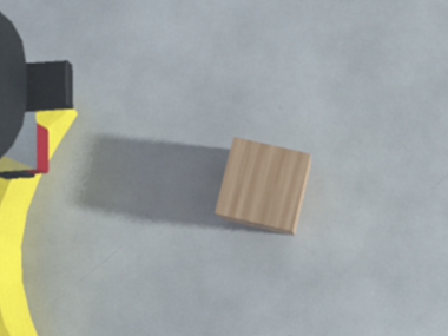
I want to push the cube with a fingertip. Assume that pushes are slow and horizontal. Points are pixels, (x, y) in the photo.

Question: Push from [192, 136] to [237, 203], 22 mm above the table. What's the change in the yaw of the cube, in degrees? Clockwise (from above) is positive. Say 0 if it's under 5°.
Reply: -17

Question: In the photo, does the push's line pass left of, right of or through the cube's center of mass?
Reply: Left of it

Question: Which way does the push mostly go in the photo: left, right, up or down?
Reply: down
